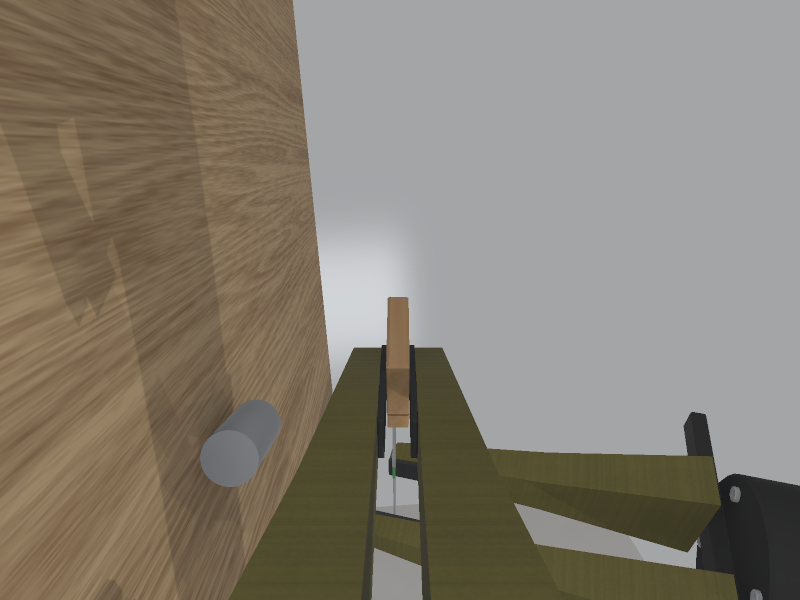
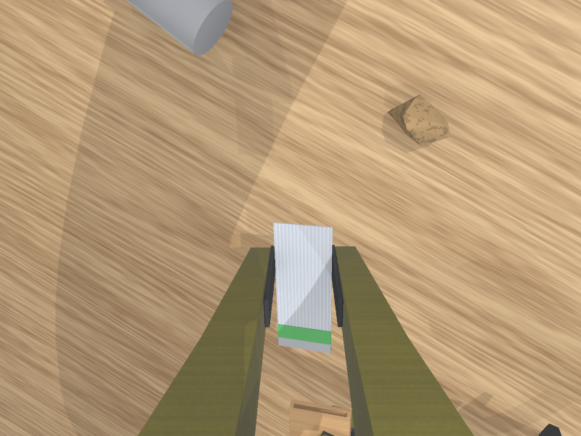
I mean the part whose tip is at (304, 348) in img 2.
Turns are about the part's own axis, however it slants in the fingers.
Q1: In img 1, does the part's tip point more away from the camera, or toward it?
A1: Toward
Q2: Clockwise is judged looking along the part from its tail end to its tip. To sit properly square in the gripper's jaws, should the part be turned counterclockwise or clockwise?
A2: Counterclockwise
